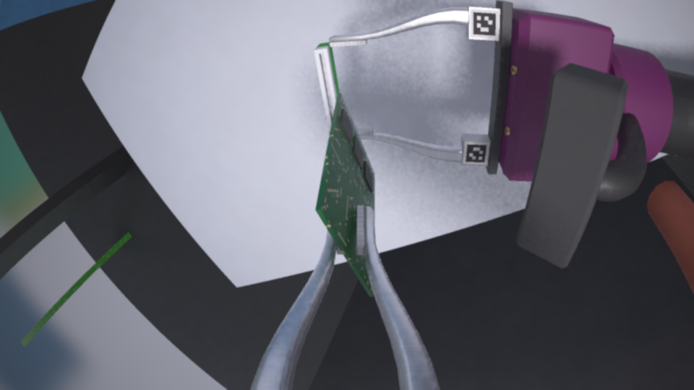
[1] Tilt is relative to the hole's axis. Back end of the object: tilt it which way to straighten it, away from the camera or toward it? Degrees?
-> Toward the camera, 8.0°

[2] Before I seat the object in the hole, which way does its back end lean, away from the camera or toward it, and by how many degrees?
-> Away from the camera, by 8.0 degrees.

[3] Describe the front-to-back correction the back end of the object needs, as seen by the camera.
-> Leaning toward the camera

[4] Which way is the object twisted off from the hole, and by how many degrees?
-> Counterclockwise, 11.9°

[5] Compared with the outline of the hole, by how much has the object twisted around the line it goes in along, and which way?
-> Anticlockwise, 11.9°.

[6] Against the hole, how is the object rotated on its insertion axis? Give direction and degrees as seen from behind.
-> Anticlockwise 11.9°

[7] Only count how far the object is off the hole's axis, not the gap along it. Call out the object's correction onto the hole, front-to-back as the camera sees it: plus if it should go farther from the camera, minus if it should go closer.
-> -6 mm

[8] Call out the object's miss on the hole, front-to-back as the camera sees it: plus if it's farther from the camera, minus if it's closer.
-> +6 mm

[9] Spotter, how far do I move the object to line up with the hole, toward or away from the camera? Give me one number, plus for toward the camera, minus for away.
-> +6 mm

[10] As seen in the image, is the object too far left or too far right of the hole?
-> Too far right

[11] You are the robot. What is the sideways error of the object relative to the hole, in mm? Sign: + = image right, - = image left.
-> +18 mm

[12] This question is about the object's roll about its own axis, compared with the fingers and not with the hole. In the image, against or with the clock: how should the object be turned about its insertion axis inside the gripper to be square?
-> with the clock
